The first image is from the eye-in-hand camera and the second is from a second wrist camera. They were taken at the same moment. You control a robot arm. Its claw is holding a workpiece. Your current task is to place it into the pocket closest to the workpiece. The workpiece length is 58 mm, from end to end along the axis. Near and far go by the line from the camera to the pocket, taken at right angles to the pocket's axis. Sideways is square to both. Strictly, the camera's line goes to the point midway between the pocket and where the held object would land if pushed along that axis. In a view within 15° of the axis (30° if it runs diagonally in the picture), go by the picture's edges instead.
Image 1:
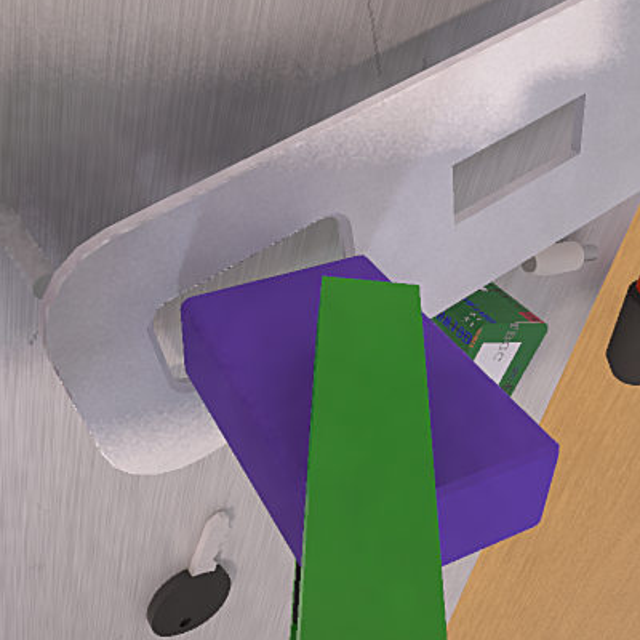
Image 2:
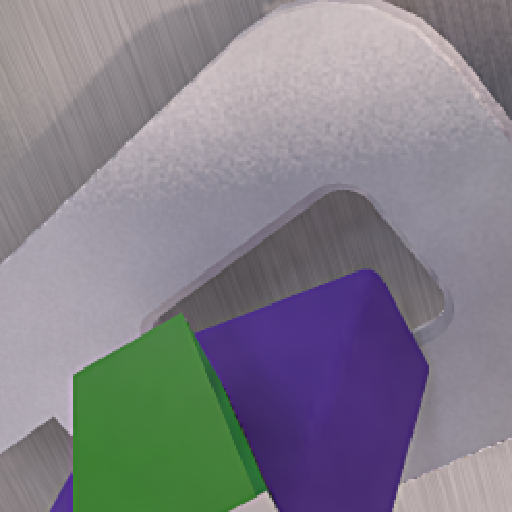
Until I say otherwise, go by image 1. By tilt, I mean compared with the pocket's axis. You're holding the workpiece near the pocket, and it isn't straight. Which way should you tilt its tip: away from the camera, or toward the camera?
toward
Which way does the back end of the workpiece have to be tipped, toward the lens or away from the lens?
Away from the lens
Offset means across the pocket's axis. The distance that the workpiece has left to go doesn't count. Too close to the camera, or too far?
Too close.
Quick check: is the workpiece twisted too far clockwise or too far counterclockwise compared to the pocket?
clockwise
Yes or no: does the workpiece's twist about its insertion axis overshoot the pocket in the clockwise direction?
Yes
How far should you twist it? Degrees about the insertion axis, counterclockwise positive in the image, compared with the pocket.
+13.7
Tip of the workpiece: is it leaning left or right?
Right.
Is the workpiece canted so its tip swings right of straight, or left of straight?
Right
